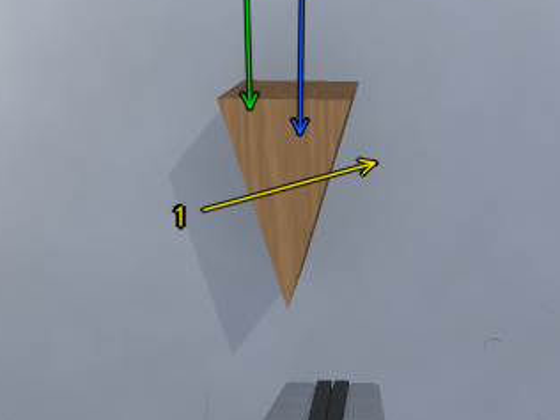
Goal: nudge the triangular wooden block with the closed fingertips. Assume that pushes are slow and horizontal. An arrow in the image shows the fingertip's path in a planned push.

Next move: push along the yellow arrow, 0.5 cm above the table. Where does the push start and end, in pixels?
From [203, 210] to [374, 163]

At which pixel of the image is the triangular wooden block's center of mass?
[294, 157]

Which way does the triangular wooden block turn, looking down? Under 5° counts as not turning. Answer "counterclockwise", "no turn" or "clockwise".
counterclockwise
